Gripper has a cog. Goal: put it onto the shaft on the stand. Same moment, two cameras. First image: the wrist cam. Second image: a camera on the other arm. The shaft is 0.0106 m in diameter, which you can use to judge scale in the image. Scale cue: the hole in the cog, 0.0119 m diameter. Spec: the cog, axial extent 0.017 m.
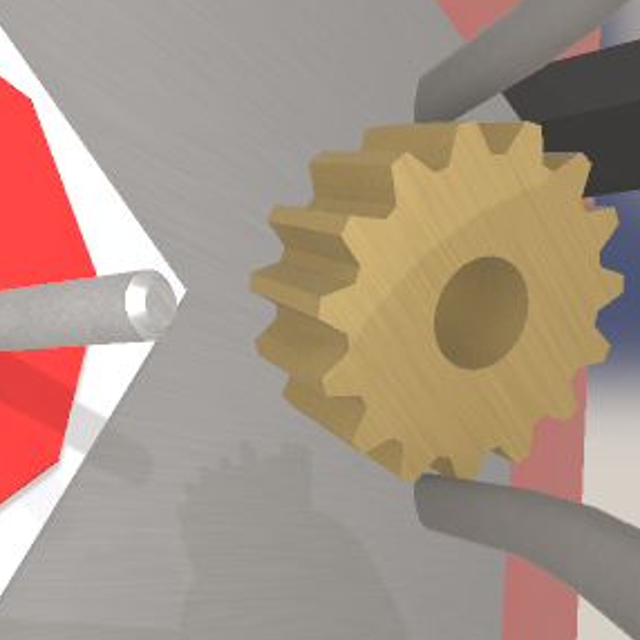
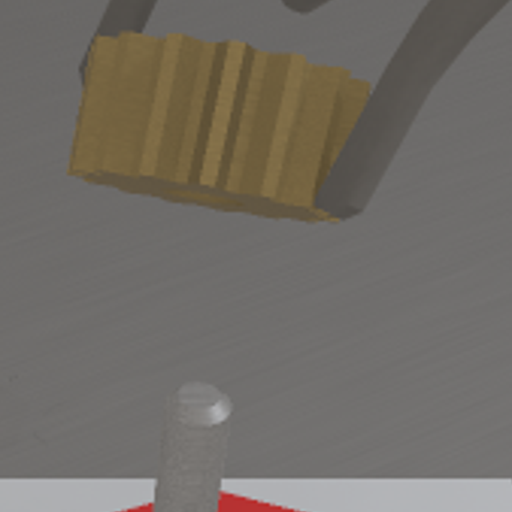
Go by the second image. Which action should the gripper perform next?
Tilt the cog's tail end 6° left and 33° toward the camera, pivoting on its leading end. Shift the cog 2.9 mm right and 2.9 mm away from the camera. Then push it straight on.
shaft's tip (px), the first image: (161,304)
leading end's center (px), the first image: (392,288)
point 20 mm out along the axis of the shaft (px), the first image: (273,292)
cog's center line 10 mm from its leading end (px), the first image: (441,302)
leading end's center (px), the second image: (202,197)
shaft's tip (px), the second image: (199,395)
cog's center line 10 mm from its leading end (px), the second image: (218,121)
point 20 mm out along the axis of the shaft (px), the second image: (213,282)
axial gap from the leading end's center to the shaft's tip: 34.9 mm
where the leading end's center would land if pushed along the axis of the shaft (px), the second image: (178,404)
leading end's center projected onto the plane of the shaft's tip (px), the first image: (180,308)

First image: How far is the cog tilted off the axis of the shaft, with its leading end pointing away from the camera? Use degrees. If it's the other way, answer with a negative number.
32

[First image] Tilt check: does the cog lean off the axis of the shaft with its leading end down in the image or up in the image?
up

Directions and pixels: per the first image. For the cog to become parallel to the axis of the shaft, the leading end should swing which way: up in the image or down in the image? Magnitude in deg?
12° down
